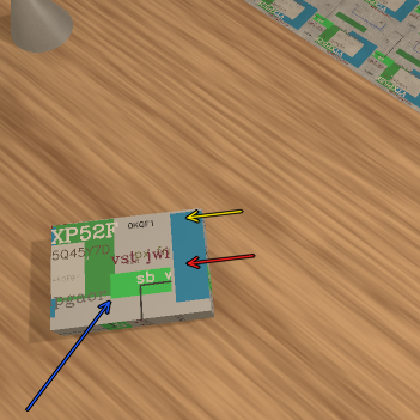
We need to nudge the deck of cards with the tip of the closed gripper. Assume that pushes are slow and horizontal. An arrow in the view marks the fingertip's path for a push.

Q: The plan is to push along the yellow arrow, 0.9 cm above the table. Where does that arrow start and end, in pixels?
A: From (241, 211) to (187, 217)

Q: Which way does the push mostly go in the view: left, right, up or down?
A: left

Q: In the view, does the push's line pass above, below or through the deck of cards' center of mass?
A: Above it

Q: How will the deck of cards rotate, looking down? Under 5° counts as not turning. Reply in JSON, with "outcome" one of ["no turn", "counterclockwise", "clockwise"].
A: {"outcome": "counterclockwise"}
